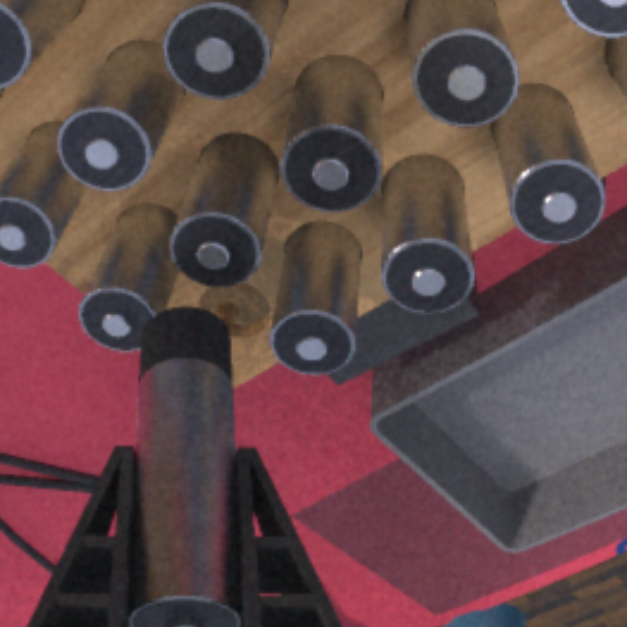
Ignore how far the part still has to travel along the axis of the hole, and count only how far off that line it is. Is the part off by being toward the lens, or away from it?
Toward the lens, 19 mm.

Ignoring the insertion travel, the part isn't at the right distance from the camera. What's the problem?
It's too close to the camera.

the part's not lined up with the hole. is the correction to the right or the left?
to the right

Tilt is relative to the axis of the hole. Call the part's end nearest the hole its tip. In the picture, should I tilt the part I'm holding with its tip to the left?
No

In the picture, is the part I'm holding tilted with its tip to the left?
Yes

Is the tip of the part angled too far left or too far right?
Too far left
